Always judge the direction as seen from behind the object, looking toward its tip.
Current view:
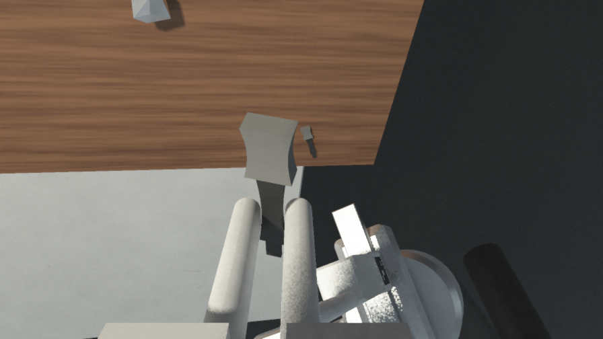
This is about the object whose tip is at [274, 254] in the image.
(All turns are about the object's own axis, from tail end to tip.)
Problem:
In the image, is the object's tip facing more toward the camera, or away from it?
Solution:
Away
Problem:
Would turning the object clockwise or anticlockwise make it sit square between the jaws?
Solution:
Anticlockwise
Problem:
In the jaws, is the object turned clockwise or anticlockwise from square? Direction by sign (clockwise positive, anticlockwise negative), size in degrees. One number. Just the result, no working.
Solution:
14
